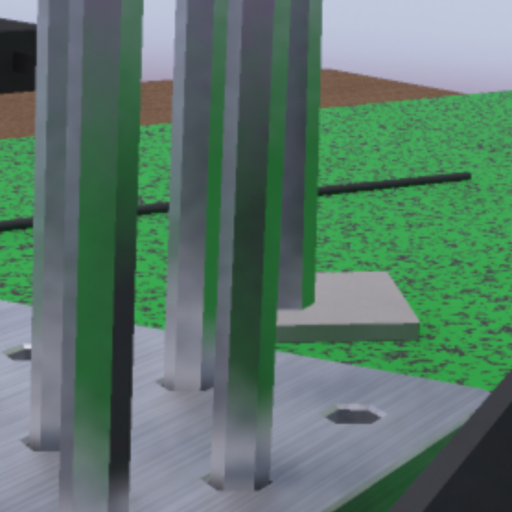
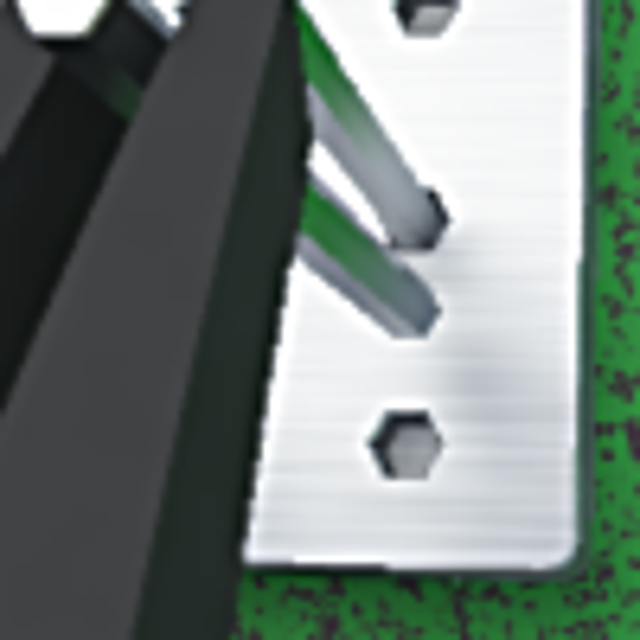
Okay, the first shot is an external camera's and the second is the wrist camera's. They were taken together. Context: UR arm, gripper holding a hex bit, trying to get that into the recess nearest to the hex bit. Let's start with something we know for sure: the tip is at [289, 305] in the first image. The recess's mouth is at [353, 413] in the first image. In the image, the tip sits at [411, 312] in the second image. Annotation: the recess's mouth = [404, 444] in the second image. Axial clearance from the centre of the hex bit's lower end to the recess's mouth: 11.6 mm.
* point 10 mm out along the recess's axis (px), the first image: [357, 336]
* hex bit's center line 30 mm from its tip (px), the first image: [294, 72]
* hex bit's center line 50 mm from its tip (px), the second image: [248, 163]
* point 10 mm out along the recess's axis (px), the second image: [384, 430]
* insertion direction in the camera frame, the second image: [0.04, 0.34, 0.94]
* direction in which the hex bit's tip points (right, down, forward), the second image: [0.08, 0.34, 0.94]
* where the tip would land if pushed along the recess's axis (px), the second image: [433, 336]
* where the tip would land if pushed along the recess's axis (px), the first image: [285, 392]

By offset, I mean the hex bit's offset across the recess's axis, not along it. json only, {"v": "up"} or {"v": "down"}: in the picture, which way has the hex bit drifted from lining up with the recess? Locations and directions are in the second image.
{"v": "up"}

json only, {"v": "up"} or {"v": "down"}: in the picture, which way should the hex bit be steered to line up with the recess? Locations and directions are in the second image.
{"v": "down"}

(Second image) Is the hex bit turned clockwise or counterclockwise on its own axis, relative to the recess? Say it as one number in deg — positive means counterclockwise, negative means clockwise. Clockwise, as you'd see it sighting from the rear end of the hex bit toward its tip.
0

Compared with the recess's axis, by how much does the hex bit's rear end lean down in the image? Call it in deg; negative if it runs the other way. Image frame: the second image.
0

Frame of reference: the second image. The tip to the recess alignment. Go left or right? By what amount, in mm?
left, 2.6 mm

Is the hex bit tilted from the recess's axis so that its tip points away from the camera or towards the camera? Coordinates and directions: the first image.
away

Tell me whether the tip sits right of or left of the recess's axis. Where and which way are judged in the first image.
left

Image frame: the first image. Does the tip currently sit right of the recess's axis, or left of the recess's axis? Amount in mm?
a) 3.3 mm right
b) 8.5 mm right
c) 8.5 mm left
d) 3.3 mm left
c
